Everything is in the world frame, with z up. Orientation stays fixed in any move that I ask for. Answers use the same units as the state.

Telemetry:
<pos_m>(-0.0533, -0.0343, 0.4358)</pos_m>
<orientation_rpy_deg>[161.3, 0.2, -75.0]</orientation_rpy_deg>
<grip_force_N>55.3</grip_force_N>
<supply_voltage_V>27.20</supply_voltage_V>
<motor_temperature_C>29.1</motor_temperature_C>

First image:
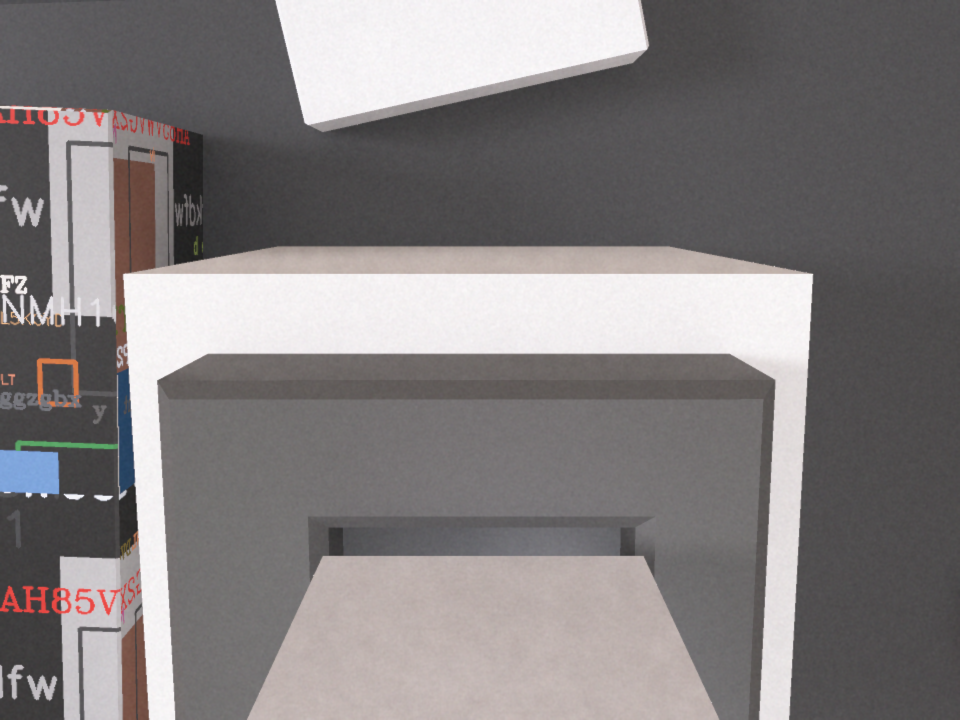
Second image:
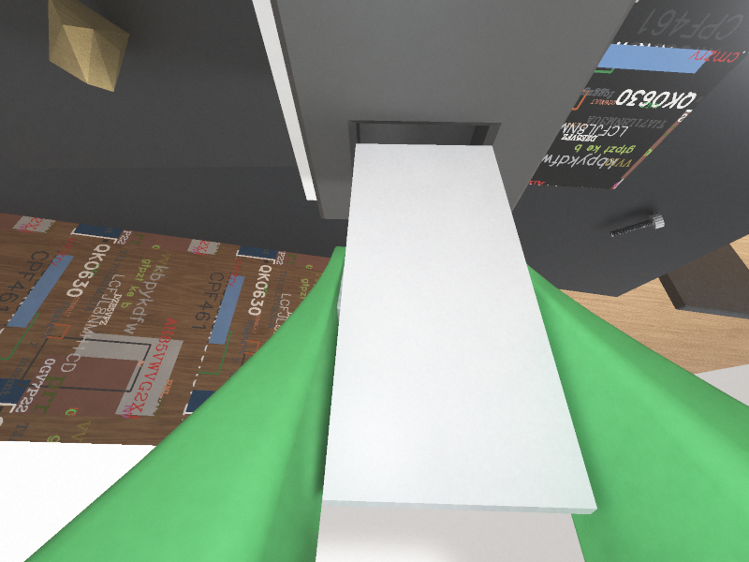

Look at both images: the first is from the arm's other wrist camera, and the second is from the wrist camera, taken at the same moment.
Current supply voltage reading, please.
27.20 V
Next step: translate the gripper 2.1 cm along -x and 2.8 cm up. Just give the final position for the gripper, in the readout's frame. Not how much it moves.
(-0.0743, -0.0343, 0.4638)
